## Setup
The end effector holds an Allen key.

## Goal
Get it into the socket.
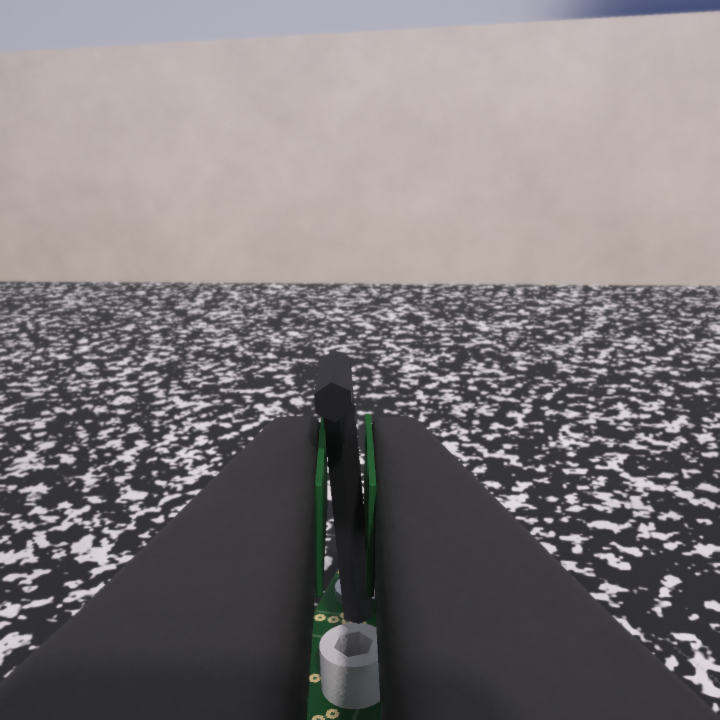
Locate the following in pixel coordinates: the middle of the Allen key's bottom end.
(358,615)
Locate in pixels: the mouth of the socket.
(353,644)
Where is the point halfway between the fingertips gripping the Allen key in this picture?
(345,462)
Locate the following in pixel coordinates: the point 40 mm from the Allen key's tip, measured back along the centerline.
(333,357)
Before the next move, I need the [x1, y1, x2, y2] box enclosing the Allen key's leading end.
[344, 606, 373, 624]
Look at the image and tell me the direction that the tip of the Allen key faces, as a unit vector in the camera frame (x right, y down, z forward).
[0.08, 0.96, 0.26]
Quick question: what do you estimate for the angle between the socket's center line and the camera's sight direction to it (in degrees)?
53°
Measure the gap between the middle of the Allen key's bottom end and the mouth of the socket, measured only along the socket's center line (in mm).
2.4 mm
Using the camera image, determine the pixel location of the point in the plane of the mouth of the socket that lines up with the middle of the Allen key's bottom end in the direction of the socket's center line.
(359,629)
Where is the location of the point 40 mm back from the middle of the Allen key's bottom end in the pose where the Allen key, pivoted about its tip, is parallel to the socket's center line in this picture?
(349,358)
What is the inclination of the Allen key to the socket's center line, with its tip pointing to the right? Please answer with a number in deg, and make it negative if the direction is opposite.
+3
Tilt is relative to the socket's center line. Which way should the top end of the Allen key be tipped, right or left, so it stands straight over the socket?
It should be tipped right.
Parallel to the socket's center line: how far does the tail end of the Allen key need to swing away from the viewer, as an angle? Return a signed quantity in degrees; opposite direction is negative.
-2
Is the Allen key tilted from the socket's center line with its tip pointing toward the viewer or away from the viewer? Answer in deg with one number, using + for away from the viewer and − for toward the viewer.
-2
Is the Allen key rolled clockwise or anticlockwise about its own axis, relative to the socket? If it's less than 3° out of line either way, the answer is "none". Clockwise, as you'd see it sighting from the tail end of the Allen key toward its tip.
anticlockwise
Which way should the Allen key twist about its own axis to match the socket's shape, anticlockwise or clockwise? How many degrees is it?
clockwise, 16°
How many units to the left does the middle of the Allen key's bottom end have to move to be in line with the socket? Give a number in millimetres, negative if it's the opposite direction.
+0.9
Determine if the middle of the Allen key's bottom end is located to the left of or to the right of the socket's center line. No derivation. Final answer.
right
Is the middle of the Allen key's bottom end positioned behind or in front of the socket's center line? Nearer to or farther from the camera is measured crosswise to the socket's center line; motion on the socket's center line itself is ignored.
behind
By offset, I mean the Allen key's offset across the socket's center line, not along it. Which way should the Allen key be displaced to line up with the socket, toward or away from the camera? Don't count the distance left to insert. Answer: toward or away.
toward
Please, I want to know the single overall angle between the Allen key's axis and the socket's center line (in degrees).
3°
